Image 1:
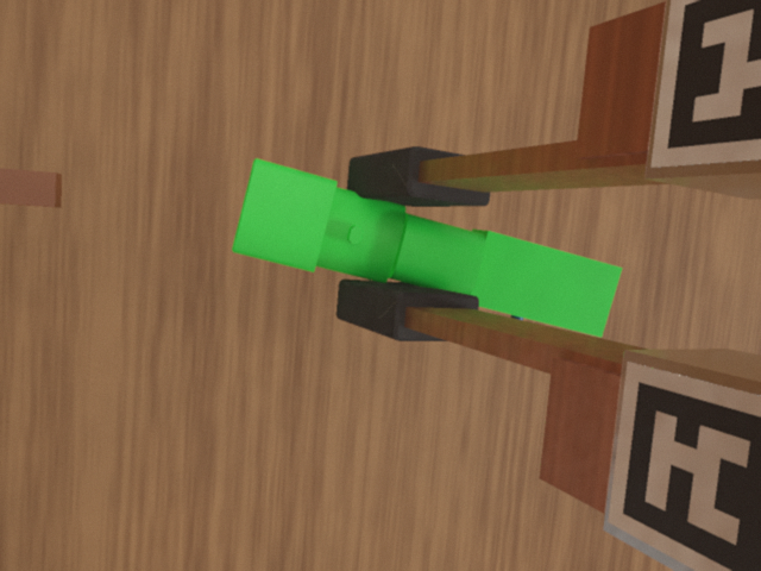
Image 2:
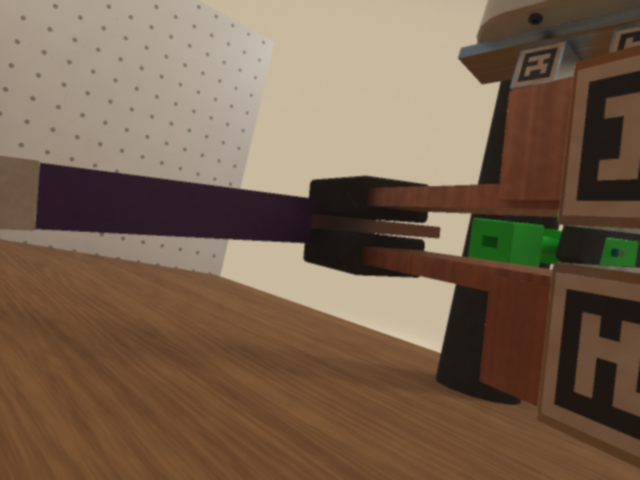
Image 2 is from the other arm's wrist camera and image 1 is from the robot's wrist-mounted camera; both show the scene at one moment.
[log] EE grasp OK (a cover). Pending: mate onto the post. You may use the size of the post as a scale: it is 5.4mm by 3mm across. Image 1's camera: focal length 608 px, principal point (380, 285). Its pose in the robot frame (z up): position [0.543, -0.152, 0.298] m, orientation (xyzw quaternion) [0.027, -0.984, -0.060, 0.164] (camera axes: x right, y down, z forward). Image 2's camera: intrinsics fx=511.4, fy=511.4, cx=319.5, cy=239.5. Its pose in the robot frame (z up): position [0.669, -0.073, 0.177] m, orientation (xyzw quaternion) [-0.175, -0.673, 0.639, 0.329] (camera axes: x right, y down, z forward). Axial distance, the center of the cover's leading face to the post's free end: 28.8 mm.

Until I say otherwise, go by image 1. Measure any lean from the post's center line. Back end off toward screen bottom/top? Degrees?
Toward screen bottom, 10.8°

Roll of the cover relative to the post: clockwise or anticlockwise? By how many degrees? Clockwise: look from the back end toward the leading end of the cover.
2.4° anticlockwise

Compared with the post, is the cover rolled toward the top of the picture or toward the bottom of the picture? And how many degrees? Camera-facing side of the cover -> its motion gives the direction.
2.4° down

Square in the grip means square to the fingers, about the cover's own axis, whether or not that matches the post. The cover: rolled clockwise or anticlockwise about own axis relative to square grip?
anticlockwise

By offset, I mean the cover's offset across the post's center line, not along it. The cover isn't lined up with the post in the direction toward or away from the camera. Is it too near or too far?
Too far

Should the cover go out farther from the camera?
No

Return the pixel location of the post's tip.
(58, 190)

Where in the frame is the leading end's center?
(244, 205)

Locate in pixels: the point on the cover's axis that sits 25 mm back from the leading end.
(384, 242)

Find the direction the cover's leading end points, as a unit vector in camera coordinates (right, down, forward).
[-0.95, -0.24, -0.19]

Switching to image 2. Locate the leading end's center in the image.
(489, 241)

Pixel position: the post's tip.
(431, 232)

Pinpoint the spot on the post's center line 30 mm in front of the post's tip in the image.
(492, 237)

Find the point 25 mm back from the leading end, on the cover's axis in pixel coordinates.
(542, 245)

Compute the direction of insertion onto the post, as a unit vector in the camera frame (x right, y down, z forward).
[-0.75, -0.04, -0.66]

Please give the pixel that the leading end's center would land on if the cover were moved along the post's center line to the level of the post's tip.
(431, 237)

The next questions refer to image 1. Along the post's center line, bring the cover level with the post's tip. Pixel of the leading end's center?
(61, 191)
